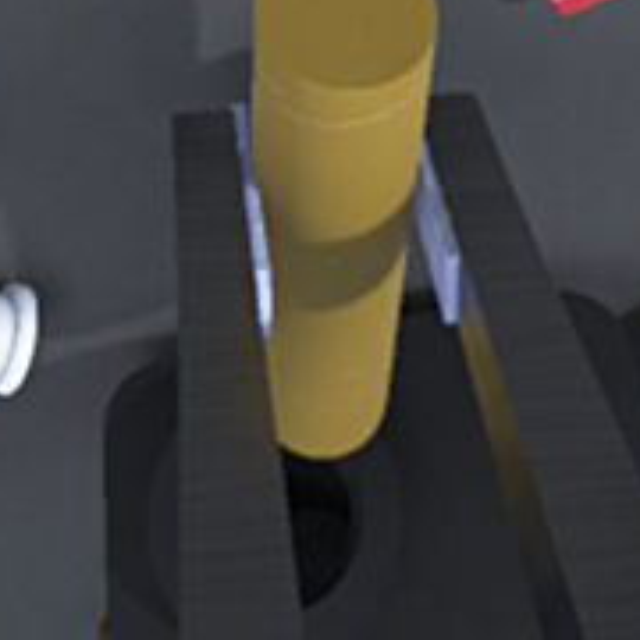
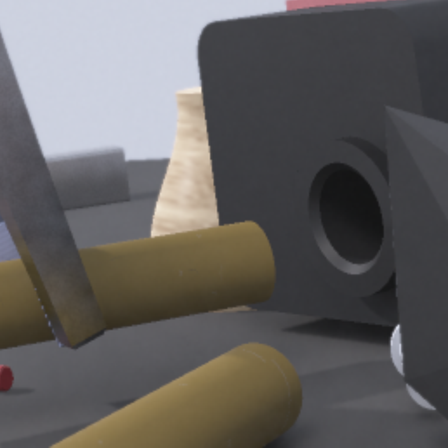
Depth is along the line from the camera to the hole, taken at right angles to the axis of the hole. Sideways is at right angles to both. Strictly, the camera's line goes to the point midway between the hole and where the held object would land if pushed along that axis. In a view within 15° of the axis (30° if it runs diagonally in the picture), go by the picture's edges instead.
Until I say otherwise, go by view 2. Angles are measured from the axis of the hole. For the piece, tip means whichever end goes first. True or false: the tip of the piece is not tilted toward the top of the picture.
True

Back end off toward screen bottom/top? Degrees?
Toward screen top, 3.0°

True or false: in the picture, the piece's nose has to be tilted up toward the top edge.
True

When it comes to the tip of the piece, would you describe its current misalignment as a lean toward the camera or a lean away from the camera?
Toward

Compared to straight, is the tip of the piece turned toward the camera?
Yes

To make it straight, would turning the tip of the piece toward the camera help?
No

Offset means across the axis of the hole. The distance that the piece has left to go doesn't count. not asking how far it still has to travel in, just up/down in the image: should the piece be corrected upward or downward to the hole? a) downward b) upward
b

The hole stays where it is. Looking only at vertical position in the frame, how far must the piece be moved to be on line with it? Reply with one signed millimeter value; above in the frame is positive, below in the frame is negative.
+4.5 mm

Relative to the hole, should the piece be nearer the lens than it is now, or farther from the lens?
Nearer
